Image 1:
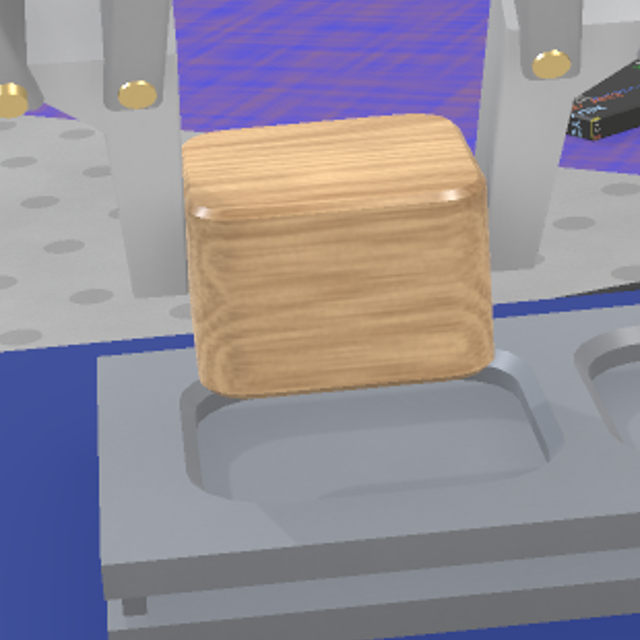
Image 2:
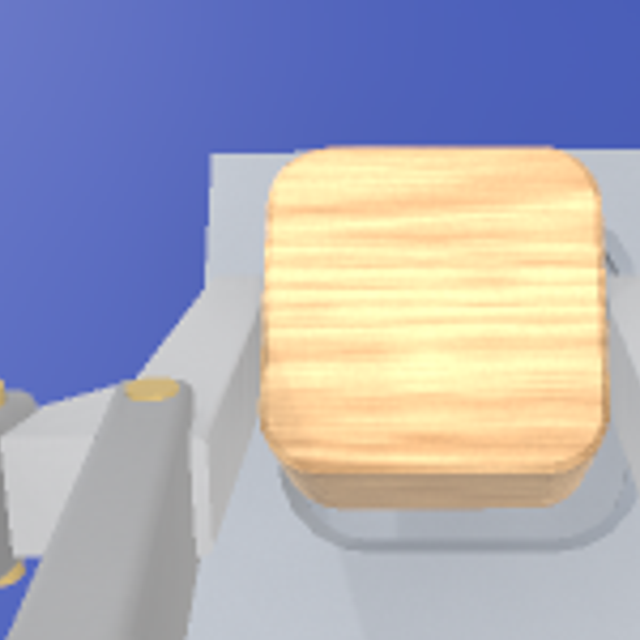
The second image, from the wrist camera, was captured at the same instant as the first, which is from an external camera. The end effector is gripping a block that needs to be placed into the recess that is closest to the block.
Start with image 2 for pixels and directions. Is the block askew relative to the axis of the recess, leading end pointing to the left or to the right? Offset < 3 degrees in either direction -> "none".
none
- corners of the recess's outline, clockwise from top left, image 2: (301, 218), (619, 216), (634, 537), (290, 537)
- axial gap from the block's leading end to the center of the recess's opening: 12.6 mm
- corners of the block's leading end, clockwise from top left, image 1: (197, 306), (454, 283), (494, 376), (209, 403)
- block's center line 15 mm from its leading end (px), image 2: (435, 328)
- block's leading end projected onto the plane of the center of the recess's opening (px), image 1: (344, 426)
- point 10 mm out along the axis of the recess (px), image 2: (460, 351)
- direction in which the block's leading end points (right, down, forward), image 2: [0.02, 0.30, 0.95]
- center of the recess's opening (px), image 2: (461, 371)
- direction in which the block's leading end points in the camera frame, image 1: [0.08, 0.94, 0.32]
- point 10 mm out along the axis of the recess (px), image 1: (360, 350)
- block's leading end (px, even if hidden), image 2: (437, 362)
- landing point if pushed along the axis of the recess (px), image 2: (439, 386)
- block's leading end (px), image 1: (338, 340)
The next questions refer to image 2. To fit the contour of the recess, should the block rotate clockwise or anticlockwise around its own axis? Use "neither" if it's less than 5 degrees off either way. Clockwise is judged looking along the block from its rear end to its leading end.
neither
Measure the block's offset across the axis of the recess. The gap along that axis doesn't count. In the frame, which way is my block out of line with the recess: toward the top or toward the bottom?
bottom
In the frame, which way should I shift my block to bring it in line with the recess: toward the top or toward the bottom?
top
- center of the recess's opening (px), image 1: (365, 418)
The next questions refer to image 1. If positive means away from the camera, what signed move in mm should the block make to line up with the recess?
+2.4 mm
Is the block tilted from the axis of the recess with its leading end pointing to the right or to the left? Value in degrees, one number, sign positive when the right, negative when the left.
-0.3
